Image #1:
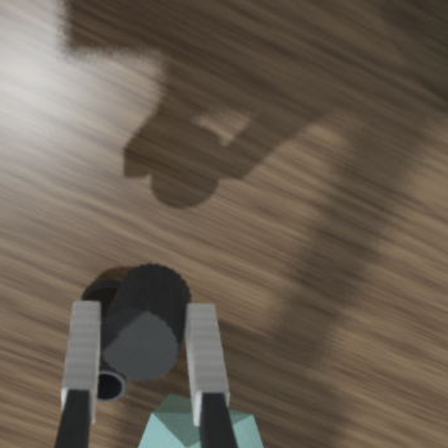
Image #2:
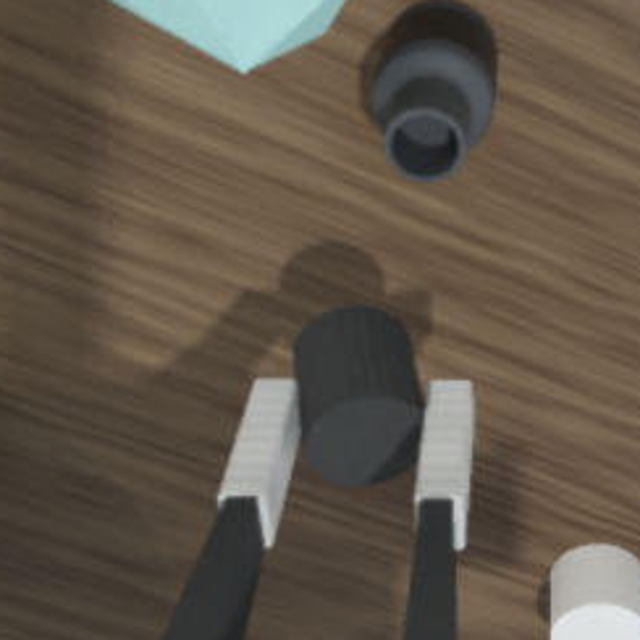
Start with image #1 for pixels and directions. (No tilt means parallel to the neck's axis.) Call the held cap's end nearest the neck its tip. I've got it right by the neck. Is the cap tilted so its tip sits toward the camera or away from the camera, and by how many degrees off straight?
Tip away from the camera, 7.2°

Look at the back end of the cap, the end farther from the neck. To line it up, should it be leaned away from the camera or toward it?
Away

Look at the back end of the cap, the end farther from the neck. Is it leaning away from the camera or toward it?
Toward it

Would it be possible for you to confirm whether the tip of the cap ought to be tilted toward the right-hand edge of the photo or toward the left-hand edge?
It ought to be tilted toward the left-hand edge.

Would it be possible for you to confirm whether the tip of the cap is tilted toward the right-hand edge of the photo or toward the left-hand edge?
It is tilted toward the right-hand edge.

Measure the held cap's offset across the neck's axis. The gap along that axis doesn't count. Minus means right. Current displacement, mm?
-12.8 mm

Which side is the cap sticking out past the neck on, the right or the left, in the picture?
right

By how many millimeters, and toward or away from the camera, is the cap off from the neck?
33.6 mm toward the camera.

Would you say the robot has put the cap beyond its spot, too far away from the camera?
No

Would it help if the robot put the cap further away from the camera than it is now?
Yes
